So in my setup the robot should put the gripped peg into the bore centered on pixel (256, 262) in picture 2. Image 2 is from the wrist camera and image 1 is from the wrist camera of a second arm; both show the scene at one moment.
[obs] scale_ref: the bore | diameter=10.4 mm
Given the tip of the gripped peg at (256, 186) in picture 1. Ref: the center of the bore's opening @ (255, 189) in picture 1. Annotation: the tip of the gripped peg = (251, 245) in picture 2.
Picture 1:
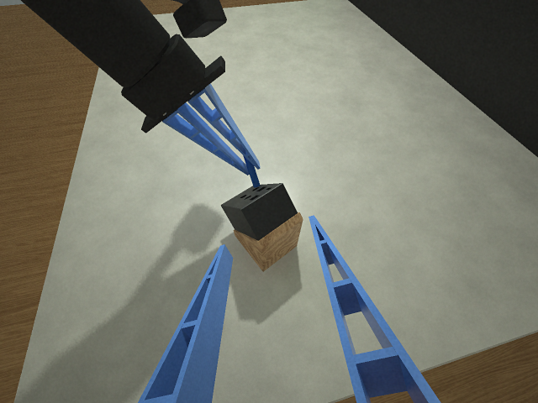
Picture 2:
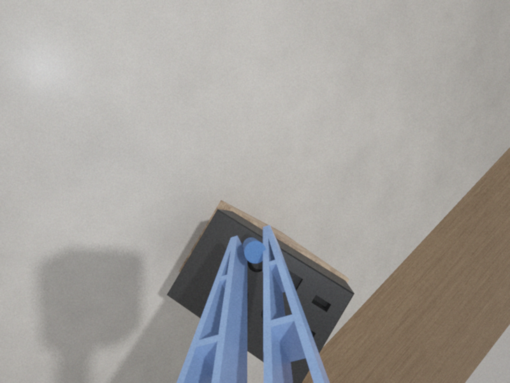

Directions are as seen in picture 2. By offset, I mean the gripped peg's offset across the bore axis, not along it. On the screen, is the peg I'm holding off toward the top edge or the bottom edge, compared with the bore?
top
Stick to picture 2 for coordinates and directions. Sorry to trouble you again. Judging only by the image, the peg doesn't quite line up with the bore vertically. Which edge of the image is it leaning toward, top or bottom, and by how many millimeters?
Top, 8.8 mm
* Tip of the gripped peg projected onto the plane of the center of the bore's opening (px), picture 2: (251, 245)
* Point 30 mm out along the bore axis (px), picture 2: (247, 270)
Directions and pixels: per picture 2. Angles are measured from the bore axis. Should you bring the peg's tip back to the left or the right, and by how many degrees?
The right, 11.5°
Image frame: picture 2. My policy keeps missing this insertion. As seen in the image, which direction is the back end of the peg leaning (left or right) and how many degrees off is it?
Right, 11.5 degrees
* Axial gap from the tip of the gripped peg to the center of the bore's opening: 1.0 mm
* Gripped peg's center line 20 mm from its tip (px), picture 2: (252, 248)
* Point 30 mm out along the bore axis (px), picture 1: (244, 167)
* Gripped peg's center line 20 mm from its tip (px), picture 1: (252, 171)
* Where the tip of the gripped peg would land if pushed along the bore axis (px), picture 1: (257, 186)
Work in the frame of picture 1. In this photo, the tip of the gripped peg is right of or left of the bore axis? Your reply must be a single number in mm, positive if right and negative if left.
3.3
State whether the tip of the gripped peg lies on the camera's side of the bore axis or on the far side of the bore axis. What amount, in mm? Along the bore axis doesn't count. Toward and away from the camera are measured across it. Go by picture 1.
8.7 mm to the far side
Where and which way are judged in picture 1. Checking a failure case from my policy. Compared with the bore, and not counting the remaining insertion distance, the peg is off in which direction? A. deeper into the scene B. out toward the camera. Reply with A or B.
A
